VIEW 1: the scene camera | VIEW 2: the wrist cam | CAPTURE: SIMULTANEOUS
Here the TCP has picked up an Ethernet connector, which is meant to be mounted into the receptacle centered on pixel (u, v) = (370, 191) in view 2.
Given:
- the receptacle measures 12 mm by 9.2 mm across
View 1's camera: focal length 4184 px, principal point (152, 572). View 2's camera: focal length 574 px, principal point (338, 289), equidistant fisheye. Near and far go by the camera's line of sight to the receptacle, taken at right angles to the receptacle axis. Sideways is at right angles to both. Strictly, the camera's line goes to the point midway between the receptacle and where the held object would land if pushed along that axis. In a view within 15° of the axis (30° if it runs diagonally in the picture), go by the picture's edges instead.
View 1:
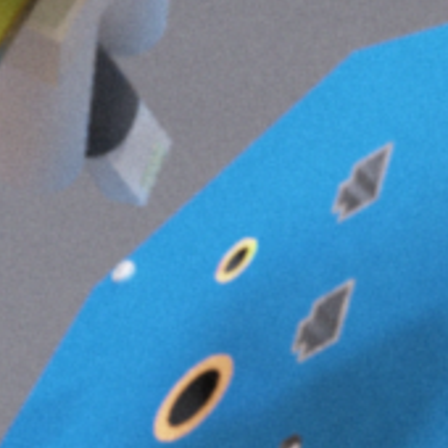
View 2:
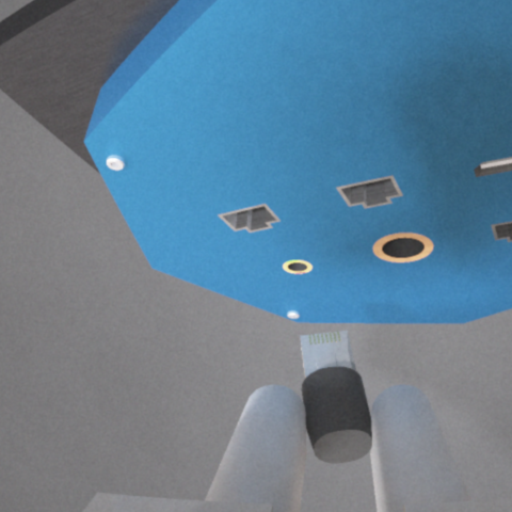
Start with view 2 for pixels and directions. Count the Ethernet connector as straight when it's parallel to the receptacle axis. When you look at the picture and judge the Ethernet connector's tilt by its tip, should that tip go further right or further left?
The tip should go further right.
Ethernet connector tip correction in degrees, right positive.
8
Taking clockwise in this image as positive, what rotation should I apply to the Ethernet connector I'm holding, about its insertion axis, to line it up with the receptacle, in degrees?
-21°
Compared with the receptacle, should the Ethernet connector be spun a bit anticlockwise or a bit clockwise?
anticlockwise
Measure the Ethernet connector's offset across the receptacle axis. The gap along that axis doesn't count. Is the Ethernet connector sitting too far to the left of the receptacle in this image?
Yes
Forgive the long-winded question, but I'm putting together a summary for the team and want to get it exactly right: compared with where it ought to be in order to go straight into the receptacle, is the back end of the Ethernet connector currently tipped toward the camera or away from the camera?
Toward
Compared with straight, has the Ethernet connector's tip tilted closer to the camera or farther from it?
Farther from the camera.
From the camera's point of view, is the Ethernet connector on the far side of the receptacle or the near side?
The far side
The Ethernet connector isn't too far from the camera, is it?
Yes, it is.
